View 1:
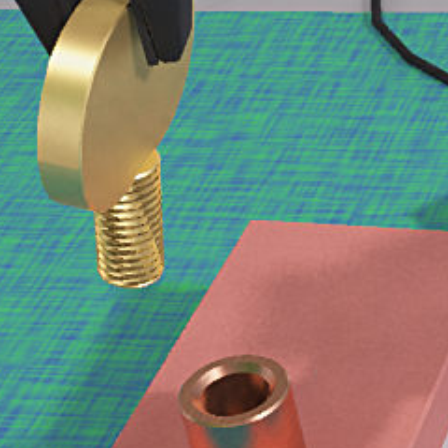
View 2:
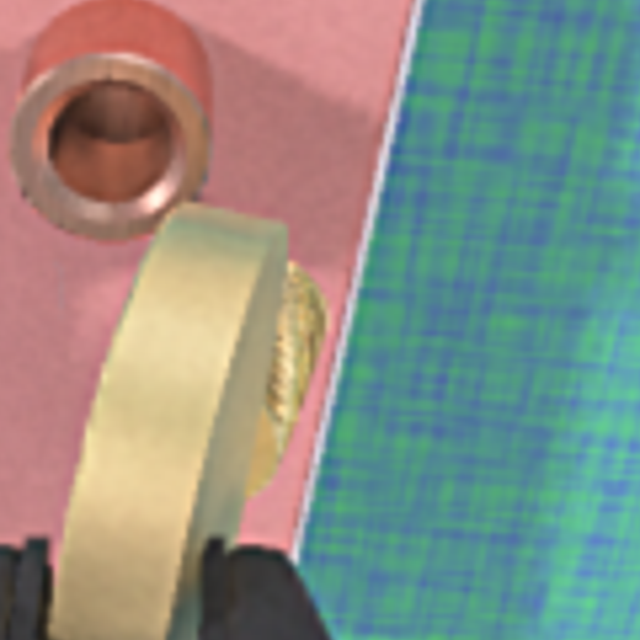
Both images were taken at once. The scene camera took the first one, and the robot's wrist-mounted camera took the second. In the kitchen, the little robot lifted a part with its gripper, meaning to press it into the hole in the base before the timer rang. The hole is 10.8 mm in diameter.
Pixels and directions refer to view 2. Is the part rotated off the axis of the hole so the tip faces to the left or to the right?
Right
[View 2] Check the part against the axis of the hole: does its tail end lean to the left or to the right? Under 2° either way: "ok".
Left
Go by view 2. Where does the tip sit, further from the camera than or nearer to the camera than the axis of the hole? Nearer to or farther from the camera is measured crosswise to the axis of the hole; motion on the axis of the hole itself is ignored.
Further
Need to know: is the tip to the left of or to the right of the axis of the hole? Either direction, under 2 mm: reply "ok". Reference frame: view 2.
Right
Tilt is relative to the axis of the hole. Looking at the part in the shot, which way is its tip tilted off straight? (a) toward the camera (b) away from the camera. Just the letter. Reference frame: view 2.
b
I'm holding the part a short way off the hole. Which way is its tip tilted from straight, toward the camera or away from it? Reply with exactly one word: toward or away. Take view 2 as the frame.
away
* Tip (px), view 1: (131, 269)
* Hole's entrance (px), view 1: (233, 388)
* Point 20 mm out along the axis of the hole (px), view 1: (206, 284)
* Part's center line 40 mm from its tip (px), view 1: (119, 48)
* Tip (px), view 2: (265, 312)
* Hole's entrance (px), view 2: (109, 151)
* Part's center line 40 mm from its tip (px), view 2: (139, 602)
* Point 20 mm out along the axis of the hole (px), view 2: (96, 255)
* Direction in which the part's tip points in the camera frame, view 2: [0.23, -0.39, 0.89]
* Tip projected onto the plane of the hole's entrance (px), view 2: (259, 204)
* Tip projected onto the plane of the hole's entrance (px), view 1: (160, 371)
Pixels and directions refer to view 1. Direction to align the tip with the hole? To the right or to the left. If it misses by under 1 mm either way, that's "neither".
Right
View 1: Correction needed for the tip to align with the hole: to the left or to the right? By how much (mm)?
Right, 10 mm
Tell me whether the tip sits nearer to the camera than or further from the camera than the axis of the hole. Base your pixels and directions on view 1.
Further
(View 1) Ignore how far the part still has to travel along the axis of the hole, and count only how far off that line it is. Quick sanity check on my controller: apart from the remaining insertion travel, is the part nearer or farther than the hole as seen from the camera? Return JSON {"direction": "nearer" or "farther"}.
{"direction": "farther"}
